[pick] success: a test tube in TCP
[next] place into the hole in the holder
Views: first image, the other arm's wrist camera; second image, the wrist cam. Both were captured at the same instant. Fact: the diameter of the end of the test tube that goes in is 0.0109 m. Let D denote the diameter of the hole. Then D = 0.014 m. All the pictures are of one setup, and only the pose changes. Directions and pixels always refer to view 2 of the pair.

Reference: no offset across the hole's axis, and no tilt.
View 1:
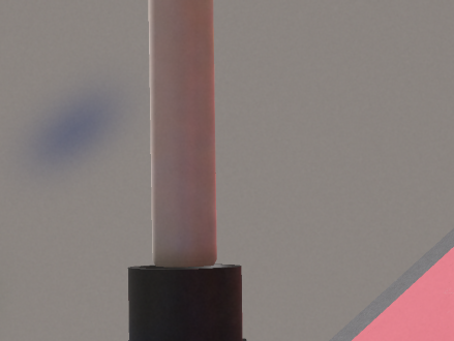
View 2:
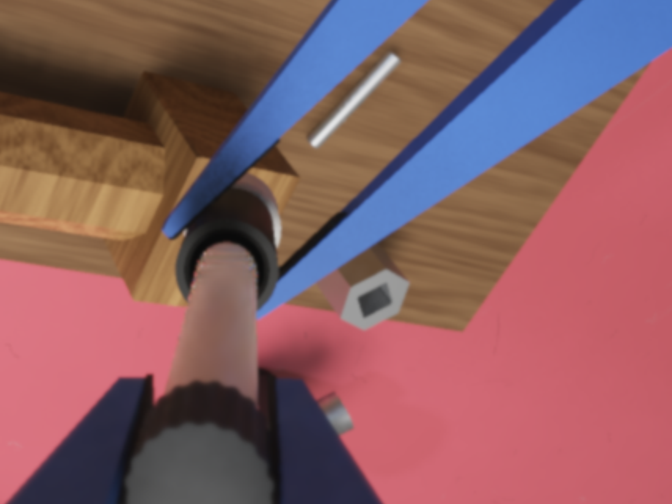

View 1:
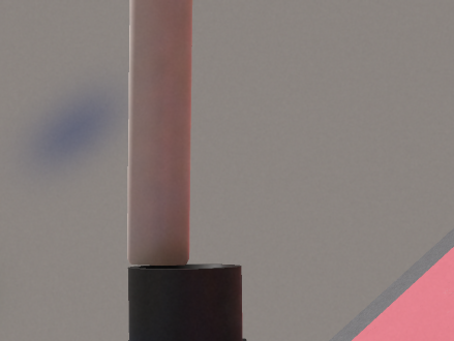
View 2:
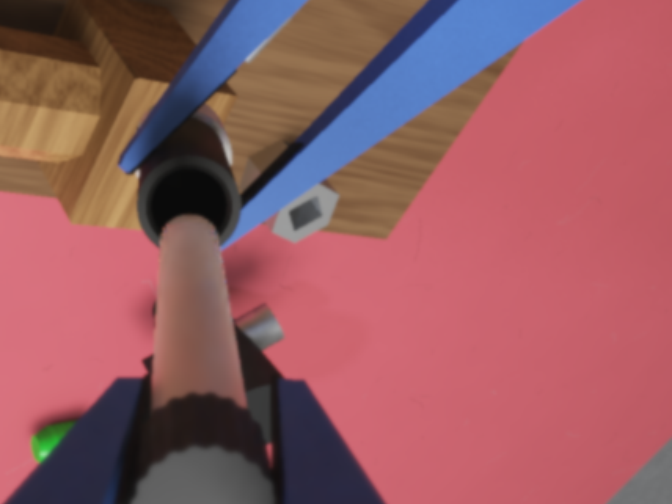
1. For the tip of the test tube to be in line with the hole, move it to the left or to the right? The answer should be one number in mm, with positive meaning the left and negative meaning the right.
0.1
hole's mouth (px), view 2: (189, 207)

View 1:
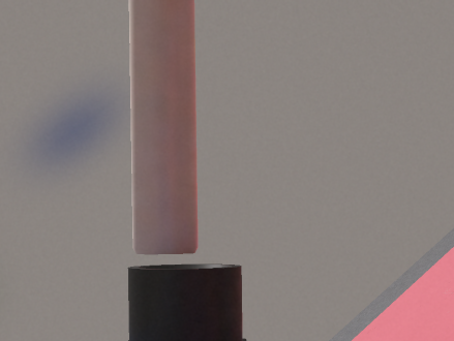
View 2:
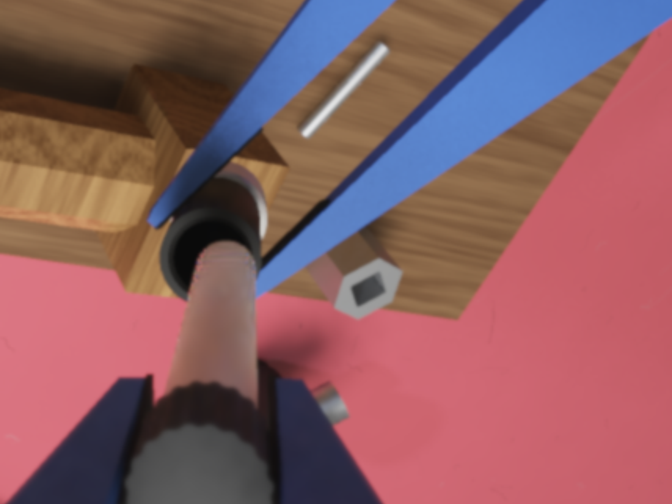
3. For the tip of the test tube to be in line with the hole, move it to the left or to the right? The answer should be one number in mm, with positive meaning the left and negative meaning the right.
3.0
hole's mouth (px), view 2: (210, 258)
